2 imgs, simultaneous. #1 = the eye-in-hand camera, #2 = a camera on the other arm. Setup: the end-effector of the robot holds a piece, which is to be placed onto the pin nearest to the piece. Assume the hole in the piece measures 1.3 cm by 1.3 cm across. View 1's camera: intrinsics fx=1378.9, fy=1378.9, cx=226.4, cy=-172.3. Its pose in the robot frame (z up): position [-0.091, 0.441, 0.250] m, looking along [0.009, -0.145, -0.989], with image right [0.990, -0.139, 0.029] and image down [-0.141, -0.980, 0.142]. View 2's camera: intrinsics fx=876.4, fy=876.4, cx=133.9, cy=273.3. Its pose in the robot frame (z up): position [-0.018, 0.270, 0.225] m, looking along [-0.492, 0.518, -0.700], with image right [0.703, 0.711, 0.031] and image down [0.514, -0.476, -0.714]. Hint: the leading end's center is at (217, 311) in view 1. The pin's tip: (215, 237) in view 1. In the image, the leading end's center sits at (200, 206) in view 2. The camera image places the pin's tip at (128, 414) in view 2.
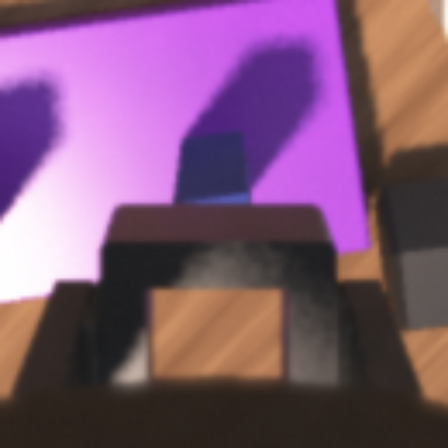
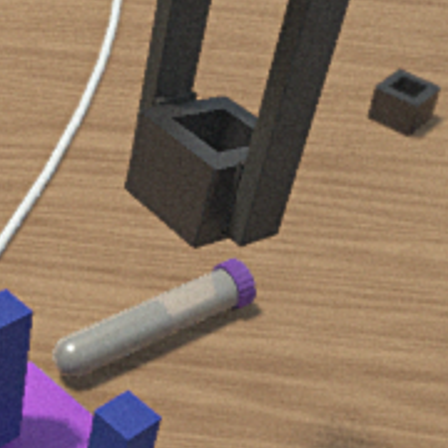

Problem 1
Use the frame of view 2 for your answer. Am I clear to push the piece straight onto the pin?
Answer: No. Turn the piece 8 degrees anticlockwise, as seen from its rear end. Move the piece 5.1 mm to the left and 4.9 mm toward the viewer. Then slide it straight on.
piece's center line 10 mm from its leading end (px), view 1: (217, 341)
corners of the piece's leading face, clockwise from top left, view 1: (111, 203), (323, 203), (323, 420), (109, 420)
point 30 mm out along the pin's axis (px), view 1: (214, 304)
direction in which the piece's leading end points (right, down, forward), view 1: [-0.01, 0.06, 1.00]
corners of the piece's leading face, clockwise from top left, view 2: (121, 188), (205, 168), (278, 225), (193, 250)
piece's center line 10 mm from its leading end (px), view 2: (212, 161)
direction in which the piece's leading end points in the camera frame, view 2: [-0.19, 0.79, 0.58]
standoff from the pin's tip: 54.1 mm
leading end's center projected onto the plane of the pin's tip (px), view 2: (153, 404)
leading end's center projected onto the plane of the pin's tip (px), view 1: (217, 187)

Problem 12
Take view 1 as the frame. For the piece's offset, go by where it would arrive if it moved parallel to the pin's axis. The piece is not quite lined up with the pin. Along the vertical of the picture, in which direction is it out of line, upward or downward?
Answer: Upward

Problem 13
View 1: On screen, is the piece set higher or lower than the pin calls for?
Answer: higher
